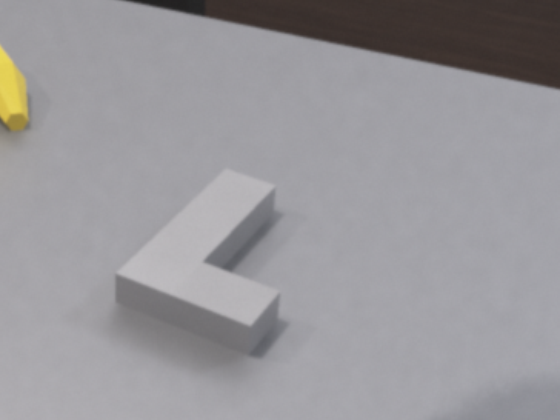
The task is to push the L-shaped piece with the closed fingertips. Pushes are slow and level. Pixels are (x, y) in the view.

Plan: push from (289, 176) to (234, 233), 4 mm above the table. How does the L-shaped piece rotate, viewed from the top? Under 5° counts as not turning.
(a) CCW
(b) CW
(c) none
c
